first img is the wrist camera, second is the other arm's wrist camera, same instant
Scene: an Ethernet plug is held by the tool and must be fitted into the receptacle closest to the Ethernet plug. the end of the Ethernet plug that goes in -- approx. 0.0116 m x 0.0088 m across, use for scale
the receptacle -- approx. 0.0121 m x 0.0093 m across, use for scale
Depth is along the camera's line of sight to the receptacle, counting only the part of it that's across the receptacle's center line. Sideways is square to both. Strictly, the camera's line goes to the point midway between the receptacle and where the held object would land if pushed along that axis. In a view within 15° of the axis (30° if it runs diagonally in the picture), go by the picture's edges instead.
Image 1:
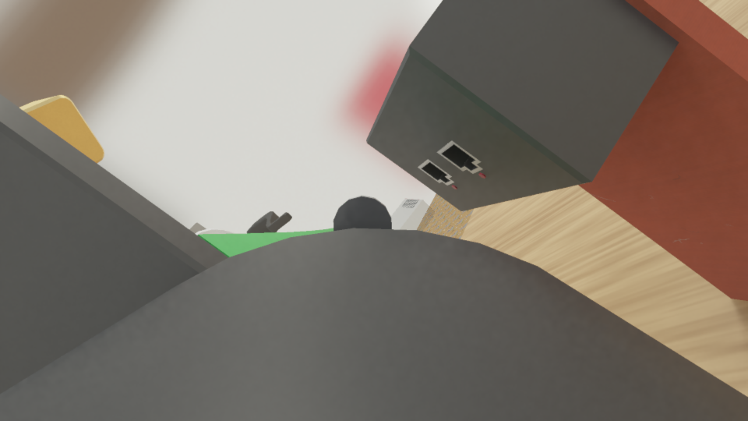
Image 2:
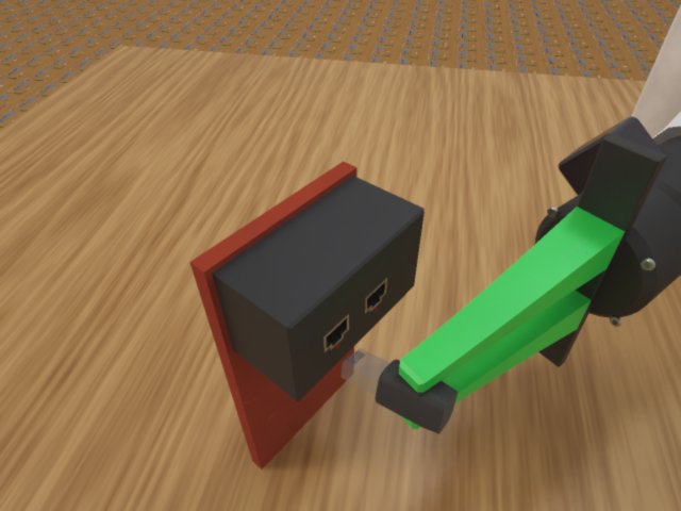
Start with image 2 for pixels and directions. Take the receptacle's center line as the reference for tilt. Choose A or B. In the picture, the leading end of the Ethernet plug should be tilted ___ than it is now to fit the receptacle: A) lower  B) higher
B

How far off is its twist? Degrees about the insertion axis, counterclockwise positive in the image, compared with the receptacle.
-19

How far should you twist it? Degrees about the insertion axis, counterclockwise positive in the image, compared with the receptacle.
+19

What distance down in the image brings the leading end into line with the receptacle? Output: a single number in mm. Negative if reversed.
-6
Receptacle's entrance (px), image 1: [434, 171]
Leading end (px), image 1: [420, 205]
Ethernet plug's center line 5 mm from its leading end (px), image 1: [411, 216]
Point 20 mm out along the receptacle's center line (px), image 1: [400, 221]
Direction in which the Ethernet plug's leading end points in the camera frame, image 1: [0.61, -0.75, 0.24]
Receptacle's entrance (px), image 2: [336, 333]
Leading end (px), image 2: [350, 362]
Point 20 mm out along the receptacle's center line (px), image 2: [378, 361]
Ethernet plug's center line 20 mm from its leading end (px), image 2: [397, 386]
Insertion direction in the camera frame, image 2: [-0.76, -0.44, 0.47]
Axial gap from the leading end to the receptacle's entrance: 11 mm
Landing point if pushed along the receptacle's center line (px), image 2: [328, 346]
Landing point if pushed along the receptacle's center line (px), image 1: [437, 179]
